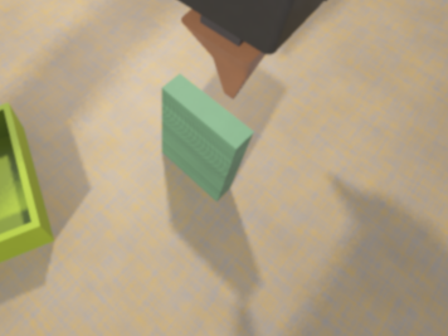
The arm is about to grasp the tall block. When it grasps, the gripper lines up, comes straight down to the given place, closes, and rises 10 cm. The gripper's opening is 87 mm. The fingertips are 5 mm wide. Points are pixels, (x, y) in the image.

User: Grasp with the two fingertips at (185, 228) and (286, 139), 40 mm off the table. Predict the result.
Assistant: It's held firmly, and lifts cleanly.
